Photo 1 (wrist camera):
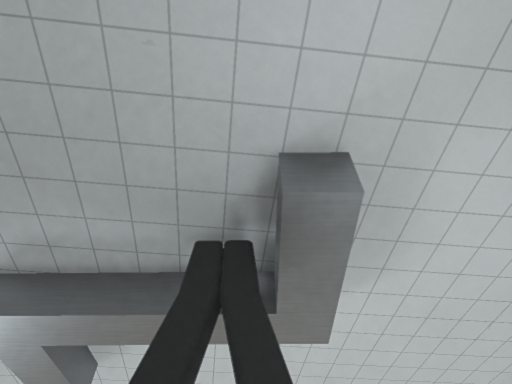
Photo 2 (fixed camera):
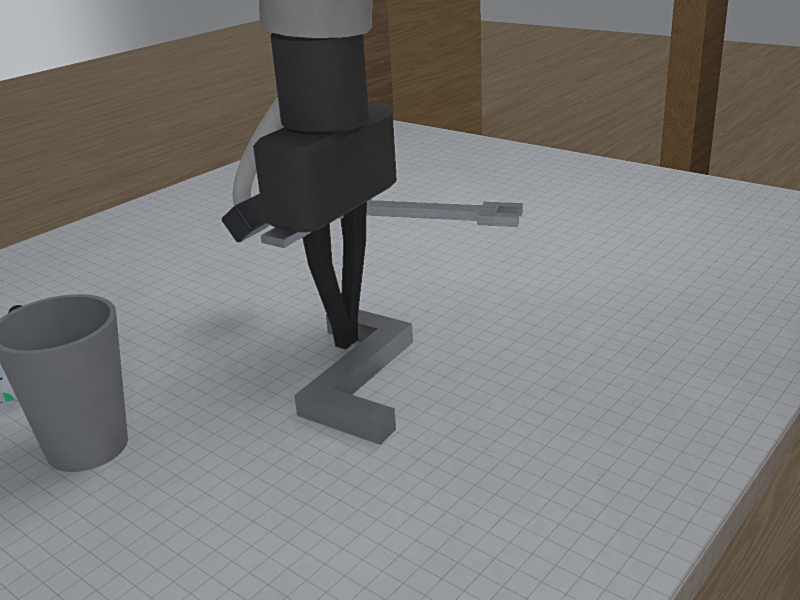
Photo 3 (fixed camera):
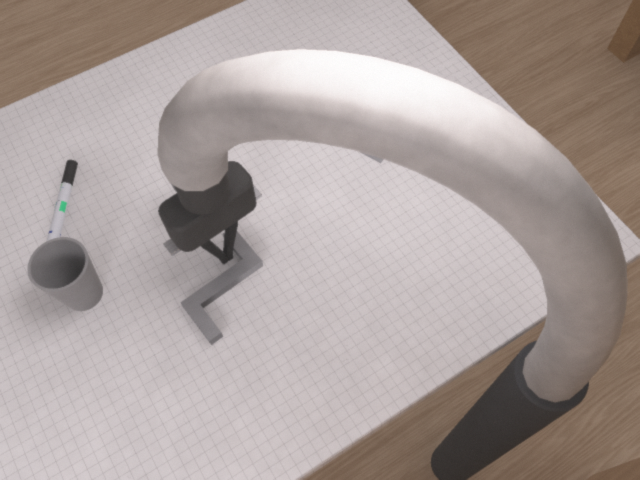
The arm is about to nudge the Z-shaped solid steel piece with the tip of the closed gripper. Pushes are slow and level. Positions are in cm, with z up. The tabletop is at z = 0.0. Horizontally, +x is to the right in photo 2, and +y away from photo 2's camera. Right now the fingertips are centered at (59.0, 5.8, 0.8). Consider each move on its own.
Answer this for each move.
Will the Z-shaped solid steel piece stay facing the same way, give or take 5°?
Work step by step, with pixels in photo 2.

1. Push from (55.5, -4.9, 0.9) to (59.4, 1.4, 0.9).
Center of mass: (357, 366)
Path: (282, 428) to (349, 373)
The line of the push goes through the center of mass.
That leaves almost no lever to turn it.
Answer: Yes.

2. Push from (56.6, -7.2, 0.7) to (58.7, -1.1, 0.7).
Center of mass: (357, 366)
Path: (296, 452) to (337, 395)
Looking along the push, its line passes 0.1 cm left of the center of mass.
That leaves almost no lever to turn it.
Answer: Yes.

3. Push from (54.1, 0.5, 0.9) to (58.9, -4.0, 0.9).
Center of mass: (357, 366)
Path: (272, 383) to (337, 417)
Looking along the push, its line passes 5.3 cm right of the center of mass.
Pushing on the right turns it counterclockwise.
Answer: No.

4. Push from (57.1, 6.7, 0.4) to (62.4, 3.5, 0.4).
Center of mass: (357, 366)
Path: (322, 342) to (392, 361)
Looking along the push, its line passes 2.3 cm left of the center of mass.
Pushing on the left turns it clockwise.
Answer: No.

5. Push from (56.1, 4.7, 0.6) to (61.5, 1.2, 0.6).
Center of mass: (357, 366)
Path: (306, 354) to (378, 376)
The line of the push goes through the center of mass.
That leaves almost no lever to turn it.
Answer: Yes.
